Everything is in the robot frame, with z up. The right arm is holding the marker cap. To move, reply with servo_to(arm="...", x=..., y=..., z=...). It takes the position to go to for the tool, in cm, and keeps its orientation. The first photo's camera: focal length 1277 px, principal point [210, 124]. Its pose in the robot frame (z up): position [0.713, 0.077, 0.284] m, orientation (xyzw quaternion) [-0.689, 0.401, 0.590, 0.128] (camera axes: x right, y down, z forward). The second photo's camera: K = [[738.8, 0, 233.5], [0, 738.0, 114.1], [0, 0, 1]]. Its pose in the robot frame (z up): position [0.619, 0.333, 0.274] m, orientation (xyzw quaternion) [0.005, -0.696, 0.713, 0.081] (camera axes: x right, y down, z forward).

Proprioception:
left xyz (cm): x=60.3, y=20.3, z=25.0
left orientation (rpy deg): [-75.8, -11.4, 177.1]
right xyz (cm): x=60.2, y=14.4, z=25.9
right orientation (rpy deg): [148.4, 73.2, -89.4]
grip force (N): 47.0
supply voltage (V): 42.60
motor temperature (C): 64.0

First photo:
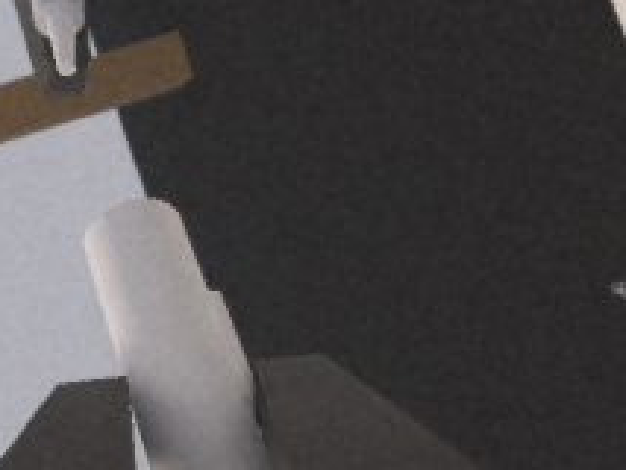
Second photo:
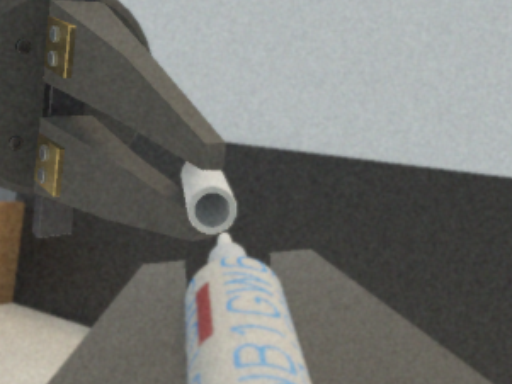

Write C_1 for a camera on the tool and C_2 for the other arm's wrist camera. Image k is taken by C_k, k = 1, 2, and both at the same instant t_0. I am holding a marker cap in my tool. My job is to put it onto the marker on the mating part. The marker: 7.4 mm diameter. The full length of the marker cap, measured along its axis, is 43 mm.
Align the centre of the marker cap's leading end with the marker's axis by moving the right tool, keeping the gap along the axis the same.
servo_to(arm="right", x=60.2, y=14.5, z=26.4)
